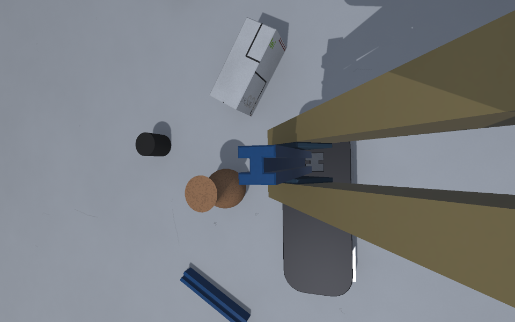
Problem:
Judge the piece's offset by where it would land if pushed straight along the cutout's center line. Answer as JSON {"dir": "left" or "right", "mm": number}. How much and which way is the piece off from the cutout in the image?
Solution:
{"dir": "left", "mm": 0.8}
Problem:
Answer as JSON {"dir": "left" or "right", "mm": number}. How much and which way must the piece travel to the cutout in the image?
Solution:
{"dir": "right", "mm": 0.8}
